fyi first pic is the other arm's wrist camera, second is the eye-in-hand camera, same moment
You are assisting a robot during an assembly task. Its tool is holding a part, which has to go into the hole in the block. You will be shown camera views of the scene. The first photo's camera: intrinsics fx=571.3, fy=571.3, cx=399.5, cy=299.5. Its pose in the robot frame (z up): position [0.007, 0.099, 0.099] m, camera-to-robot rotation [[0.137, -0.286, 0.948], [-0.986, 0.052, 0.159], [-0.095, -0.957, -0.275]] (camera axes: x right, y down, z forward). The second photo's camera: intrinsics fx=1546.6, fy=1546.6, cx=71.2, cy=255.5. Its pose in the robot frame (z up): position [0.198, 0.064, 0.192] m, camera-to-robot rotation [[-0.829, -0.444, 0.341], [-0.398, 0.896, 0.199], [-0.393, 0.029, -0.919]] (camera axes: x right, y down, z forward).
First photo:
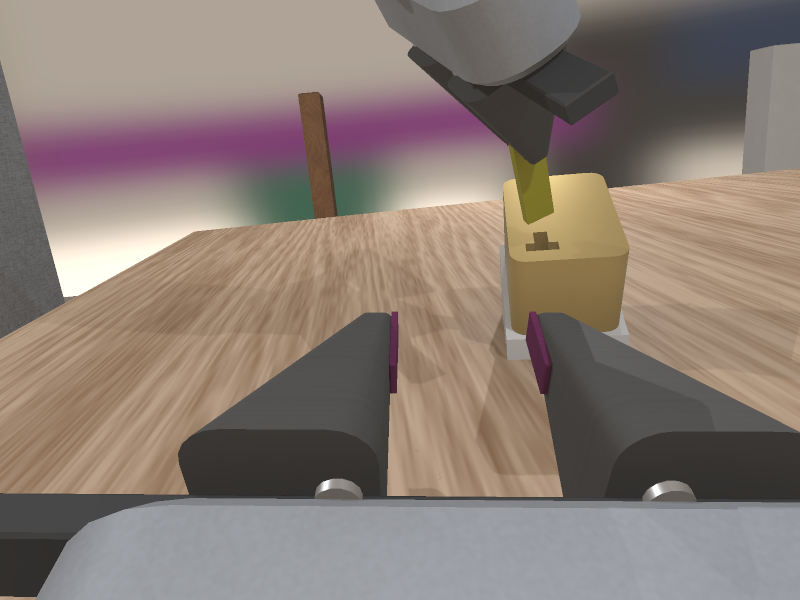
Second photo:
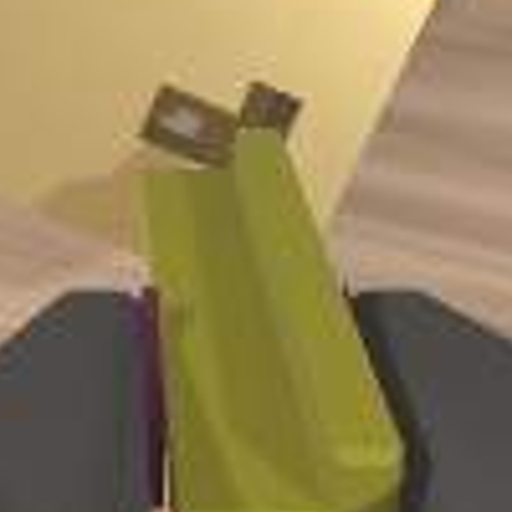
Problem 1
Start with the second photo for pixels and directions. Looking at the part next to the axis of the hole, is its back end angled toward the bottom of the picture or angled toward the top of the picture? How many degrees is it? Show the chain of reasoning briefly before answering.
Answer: Tip at (208, 189)
50 mm back along its center line: (273, 486)
If it were straight, that would be at (266, 341)
The difference has a component of 149.5 px toward the bottom of the picture
At about 17.38 px/mm, that's 149.5 / 17.38 = 8.6 mm
Its back end leans asin(8.6 / 50) = 10° that way, so its tip points toward the top of the picture
So: Down, 10 degrees
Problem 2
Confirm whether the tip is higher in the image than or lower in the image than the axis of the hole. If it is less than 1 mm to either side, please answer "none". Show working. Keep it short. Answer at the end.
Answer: Tip at (208, 189), hole at (212, 137)
Gap along the axis ≈ 13.7 mm
Pushed straight in, it lands at (199, 165)
Its miss has a component of 28.5 px toward the bottom of the picture
Scale that way ≈ 10.52 px/mm
Offset = 28.5 / 10.52 = 2.7 mm
So: Lower
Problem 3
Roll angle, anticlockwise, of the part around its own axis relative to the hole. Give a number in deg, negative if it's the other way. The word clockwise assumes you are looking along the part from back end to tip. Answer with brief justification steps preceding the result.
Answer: Across its tip, its midline runs from (149, 189) to (267, 189)
Matched to the hole, that would run from (154, 167) to (261, 211)
So it's rolled about 24° anticlockwise
So: 24
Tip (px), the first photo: (534, 212)
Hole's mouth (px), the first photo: (541, 240)
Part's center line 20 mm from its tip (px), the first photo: (526, 170)
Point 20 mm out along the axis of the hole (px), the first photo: (542, 198)
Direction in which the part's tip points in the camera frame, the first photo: [0.30, 0.69, 0.66]
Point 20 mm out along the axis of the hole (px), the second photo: (228, 169)
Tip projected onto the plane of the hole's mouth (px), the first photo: (533, 241)
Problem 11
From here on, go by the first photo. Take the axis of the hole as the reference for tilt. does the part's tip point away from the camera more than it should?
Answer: yes
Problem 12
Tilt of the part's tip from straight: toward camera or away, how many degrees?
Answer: Away, 6°
